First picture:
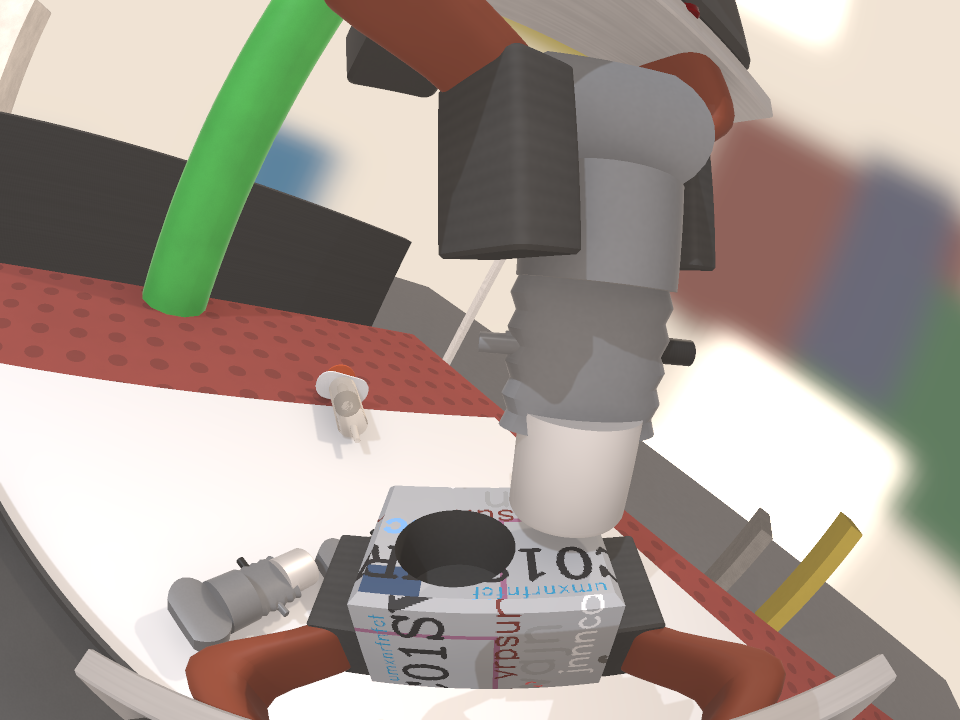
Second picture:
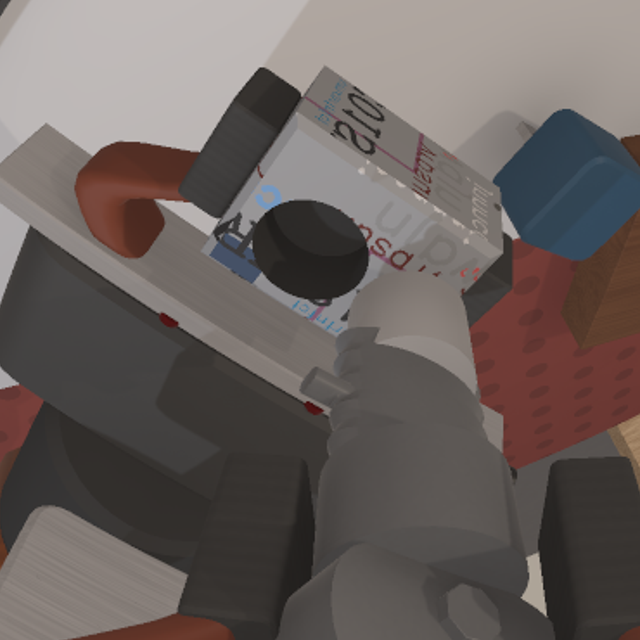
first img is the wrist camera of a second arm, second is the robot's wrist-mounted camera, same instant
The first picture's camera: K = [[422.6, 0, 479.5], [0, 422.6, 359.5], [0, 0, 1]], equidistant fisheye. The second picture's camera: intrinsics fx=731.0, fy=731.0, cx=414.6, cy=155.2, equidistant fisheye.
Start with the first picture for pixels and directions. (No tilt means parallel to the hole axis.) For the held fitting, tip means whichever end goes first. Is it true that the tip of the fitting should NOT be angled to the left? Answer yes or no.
yes
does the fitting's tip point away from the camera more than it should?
no
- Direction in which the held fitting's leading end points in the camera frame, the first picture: [-0.08, 0.98, 0.19]
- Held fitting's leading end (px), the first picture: [565, 507]
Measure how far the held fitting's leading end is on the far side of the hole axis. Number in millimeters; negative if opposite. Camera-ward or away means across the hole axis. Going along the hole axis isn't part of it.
4
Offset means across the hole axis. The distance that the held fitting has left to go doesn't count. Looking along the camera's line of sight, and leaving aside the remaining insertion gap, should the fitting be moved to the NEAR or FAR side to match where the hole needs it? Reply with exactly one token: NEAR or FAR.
NEAR
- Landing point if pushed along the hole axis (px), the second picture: [409, 297]
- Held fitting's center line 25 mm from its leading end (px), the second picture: [412, 430]
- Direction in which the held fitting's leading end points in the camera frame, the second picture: [-0.04, -0.41, 0.91]
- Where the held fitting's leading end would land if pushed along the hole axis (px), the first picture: [562, 531]
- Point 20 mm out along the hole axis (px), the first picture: [450, 432]
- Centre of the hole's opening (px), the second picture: [309, 252]
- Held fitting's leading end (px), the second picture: [407, 316]
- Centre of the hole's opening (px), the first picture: [455, 544]
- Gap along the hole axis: 5 mm
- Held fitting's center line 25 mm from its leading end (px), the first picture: [589, 352]
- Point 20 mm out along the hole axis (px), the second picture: [281, 330]
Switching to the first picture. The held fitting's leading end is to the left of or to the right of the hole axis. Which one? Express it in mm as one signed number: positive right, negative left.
17
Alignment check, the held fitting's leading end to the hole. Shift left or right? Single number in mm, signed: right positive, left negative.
-17
